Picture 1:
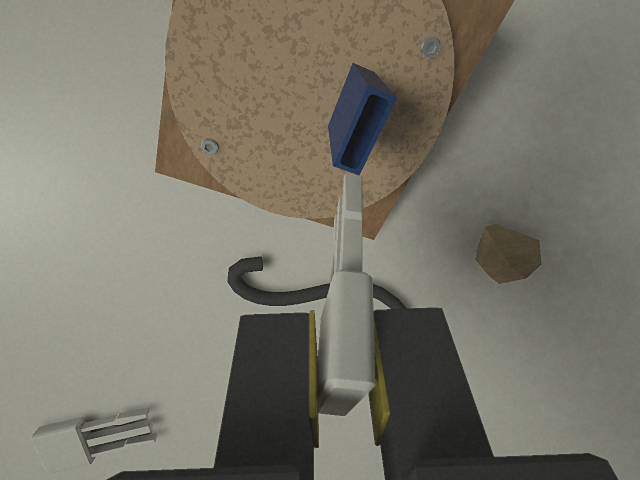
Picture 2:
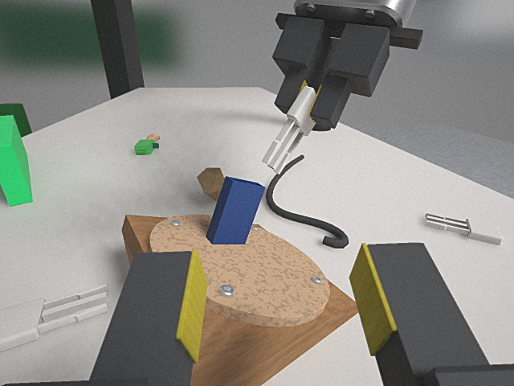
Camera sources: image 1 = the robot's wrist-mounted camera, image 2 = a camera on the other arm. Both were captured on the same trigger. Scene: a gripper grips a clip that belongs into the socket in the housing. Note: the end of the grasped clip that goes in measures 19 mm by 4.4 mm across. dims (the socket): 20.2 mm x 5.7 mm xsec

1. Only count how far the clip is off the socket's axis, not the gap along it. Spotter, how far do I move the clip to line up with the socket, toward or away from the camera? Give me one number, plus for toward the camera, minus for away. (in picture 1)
+11.7 mm
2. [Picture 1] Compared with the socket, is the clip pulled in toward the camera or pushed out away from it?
Pushed out
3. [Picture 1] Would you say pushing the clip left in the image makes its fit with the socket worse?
Yes
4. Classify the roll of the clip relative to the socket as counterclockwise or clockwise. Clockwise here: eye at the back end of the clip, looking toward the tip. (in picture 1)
Counterclockwise
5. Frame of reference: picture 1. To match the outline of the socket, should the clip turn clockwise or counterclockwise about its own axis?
Clockwise
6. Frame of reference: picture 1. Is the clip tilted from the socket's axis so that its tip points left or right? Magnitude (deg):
Right, 9.9°
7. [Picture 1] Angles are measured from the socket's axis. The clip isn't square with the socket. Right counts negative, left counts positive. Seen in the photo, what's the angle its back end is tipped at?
9.9°
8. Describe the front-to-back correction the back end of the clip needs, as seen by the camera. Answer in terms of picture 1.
Leaning toward the camera
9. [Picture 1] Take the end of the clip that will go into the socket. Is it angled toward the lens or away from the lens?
Toward the lens
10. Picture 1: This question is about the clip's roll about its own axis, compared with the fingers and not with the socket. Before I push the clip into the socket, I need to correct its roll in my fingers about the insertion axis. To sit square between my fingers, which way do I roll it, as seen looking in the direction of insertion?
Counterclockwise
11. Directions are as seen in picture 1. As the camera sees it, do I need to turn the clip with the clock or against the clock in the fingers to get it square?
against
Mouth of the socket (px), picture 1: [363, 134]
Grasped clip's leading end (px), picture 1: [347, 199]
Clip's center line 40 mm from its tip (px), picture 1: [342, 348]
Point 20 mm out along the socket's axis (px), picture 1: [374, 163]
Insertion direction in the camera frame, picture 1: [-0.02, -0.58, 0.81]
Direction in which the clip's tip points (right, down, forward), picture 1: [0.07, -0.78, 0.62]
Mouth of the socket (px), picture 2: [246, 181]
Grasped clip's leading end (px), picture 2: [270, 167]
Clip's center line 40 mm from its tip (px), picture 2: [306, 111]
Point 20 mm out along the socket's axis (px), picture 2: [257, 148]
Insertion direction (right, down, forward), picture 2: [-0.33, 0.93, 0.17]
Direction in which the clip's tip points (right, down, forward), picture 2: [-0.53, 0.85, -0.04]
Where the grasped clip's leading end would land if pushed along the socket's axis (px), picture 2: [264, 185]
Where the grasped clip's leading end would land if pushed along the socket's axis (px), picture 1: [344, 180]
